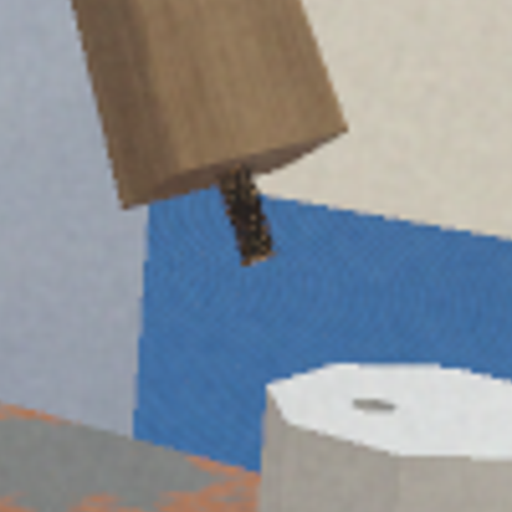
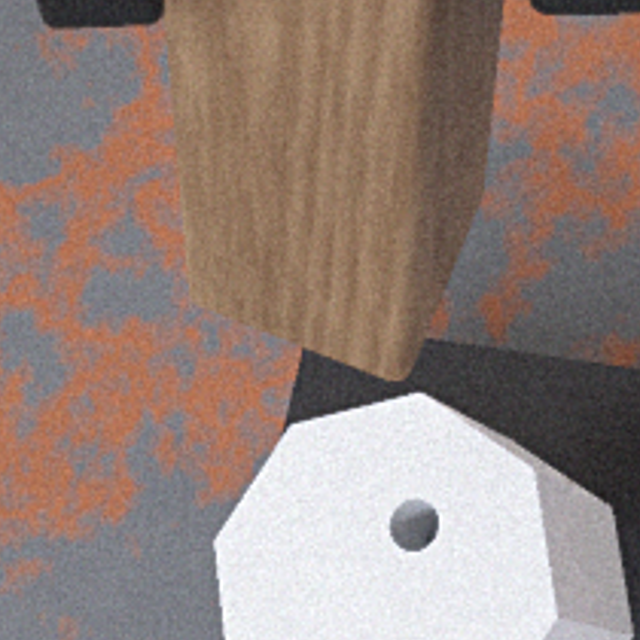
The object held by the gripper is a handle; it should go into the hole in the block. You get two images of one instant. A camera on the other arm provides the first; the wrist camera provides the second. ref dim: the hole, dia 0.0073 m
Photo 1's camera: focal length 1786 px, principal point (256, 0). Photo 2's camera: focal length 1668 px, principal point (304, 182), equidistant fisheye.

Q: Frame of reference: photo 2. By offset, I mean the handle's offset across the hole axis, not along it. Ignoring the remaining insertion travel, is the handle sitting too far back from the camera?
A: Yes.
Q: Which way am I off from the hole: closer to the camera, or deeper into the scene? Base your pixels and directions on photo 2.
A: Deeper into the scene.
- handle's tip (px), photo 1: (260, 260)
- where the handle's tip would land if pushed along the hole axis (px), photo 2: (416, 329)
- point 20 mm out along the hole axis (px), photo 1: (383, 278)
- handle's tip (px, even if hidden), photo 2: (337, 281)
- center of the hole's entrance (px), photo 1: (373, 405)
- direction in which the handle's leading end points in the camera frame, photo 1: [0.29, 0.94, -0.20]
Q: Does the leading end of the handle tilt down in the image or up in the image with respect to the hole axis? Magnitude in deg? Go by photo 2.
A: down, 16°
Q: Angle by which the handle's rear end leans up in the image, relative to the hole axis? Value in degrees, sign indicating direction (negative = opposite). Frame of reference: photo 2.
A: 16
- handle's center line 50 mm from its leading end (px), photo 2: (340, 97)
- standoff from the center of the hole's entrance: 25.2 mm
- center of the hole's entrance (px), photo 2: (414, 525)
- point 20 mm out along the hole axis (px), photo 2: (351, 503)
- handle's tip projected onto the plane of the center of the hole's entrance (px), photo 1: (247, 433)
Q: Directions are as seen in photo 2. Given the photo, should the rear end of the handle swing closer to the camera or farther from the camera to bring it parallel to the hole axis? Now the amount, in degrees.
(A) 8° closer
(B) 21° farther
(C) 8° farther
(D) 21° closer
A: B
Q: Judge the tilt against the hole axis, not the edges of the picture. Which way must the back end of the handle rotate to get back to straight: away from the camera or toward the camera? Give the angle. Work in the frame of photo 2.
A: Away from the camera, 21°
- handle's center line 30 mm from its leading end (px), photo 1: (200, 63)
